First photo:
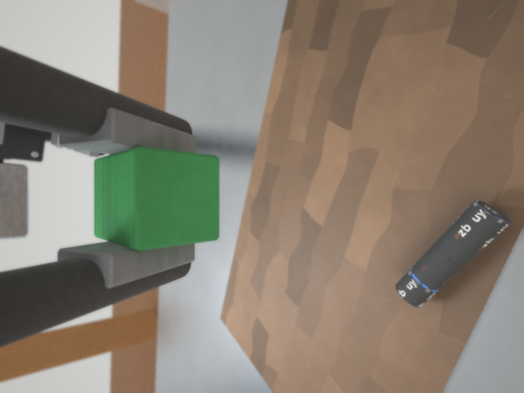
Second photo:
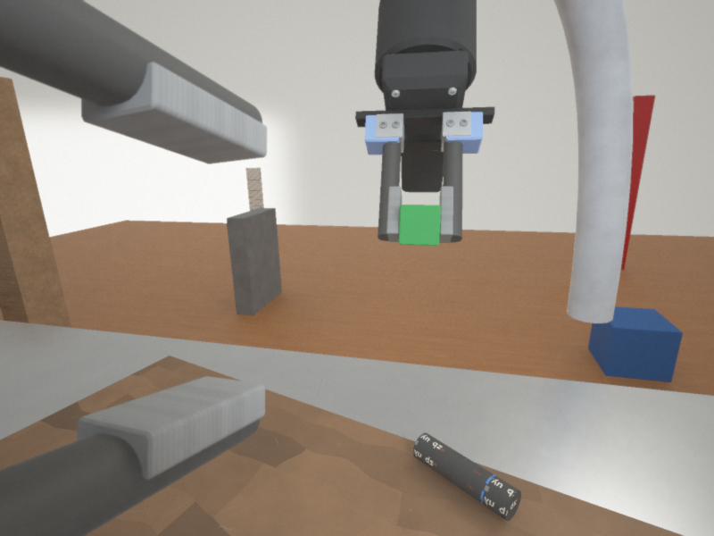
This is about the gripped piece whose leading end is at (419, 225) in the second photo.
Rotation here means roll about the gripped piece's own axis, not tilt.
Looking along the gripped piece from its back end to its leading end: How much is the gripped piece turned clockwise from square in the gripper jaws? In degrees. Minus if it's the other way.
-1
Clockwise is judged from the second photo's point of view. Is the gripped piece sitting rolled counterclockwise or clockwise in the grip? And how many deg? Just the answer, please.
Clockwise, 1°
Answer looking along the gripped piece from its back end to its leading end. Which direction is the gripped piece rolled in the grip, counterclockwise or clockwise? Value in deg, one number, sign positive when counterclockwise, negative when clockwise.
1
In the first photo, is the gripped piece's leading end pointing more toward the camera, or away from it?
Away
